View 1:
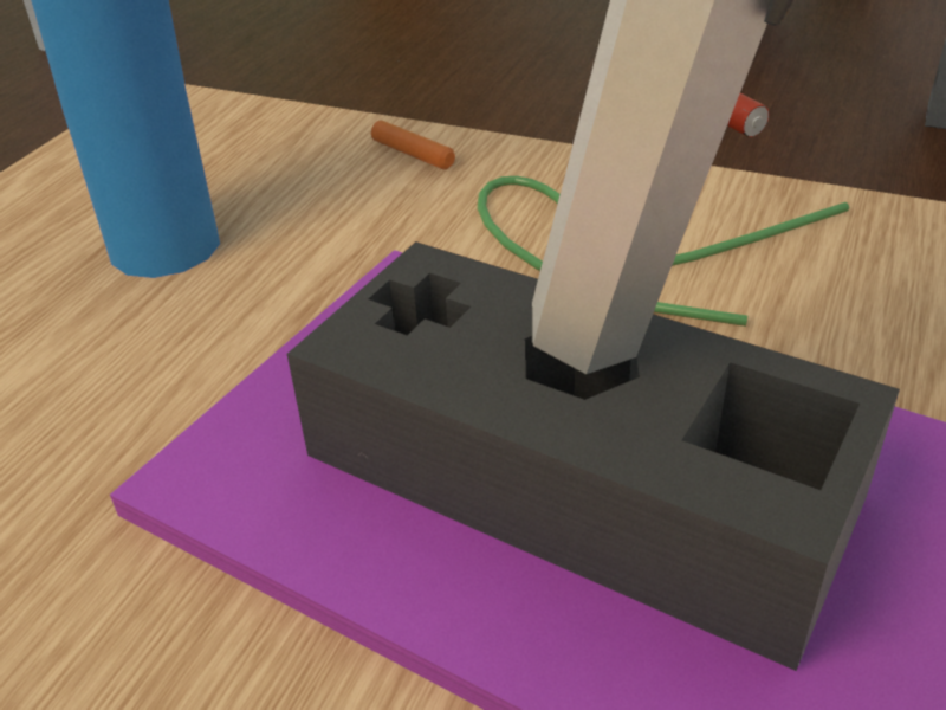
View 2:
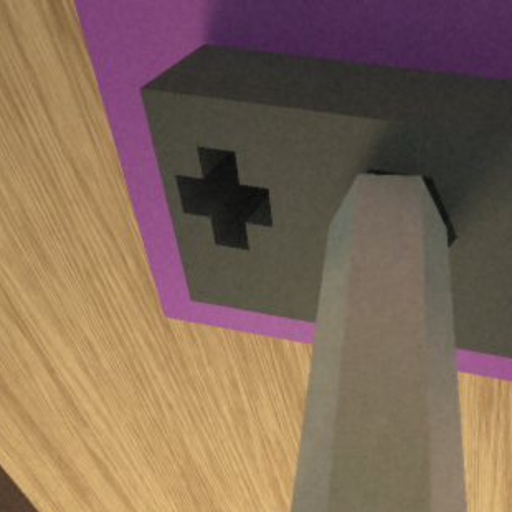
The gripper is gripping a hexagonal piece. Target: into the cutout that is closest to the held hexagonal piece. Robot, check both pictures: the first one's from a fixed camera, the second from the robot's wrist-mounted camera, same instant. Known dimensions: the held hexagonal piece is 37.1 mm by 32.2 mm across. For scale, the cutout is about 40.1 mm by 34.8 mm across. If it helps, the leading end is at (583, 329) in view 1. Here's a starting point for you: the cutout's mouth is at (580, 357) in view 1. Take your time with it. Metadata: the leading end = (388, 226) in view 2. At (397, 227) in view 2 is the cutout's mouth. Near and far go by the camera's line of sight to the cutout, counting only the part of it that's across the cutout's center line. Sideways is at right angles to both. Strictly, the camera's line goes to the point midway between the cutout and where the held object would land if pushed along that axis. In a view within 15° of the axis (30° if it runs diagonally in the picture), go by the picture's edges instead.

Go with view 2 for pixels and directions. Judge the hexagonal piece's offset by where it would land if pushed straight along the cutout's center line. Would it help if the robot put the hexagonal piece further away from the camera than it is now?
Yes
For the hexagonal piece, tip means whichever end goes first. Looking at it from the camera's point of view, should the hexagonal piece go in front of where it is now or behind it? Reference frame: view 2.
behind
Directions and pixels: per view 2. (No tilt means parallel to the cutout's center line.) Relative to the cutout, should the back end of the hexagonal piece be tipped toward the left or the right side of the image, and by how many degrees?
Toward the left side, 13 degrees
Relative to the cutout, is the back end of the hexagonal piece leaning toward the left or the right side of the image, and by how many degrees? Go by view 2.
Toward the right side, 13 degrees
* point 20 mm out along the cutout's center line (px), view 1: (582, 306)
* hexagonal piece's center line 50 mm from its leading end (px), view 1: (623, 205)
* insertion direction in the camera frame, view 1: [0.04, 0.77, 0.63]
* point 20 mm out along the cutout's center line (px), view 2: (382, 258)
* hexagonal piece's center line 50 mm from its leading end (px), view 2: (384, 326)
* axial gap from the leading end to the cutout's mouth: 8 mm
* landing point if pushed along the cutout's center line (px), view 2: (394, 214)
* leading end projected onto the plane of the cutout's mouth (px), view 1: (582, 348)
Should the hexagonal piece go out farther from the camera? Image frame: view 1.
No
